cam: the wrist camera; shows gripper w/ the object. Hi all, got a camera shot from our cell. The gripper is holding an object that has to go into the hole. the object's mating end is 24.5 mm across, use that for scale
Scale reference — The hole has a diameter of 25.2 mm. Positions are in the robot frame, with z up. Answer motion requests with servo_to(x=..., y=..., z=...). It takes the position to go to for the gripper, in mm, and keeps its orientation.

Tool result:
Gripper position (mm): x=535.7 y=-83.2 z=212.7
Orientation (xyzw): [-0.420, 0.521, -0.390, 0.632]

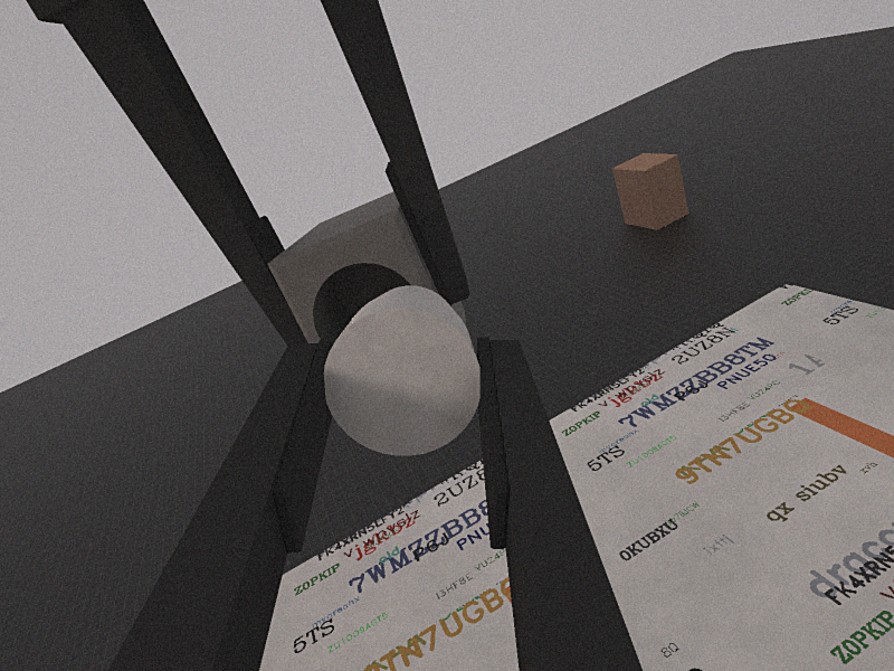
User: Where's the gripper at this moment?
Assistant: x=535.7 y=-83.2 z=212.7
